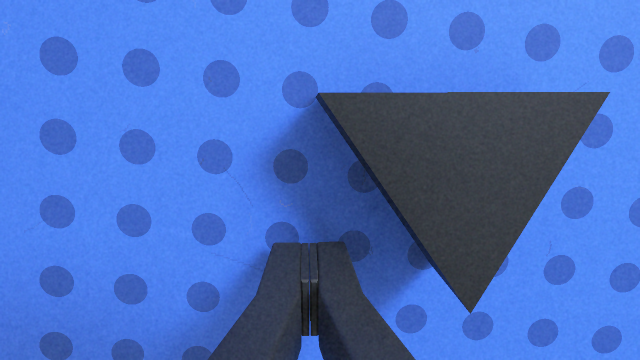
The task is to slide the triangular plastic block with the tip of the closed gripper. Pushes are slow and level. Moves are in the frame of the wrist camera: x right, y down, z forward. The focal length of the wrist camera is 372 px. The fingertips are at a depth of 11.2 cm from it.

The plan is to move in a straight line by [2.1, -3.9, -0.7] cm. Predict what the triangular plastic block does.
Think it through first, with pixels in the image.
The push goes from [309, 267] to [383, 136].
In the image, it goes mostly up.
The center of mass is at [443, 162]. Projected to the push's height, it's at [432, 158].
The push's line passes left of the center of mass.
Pushing up, left of the center of mass, turns it clockwise.
Answer: It slides, and turns clockwise by about 25° (seen from above).

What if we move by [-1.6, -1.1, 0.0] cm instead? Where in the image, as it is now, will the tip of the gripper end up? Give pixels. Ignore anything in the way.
[255, 232]
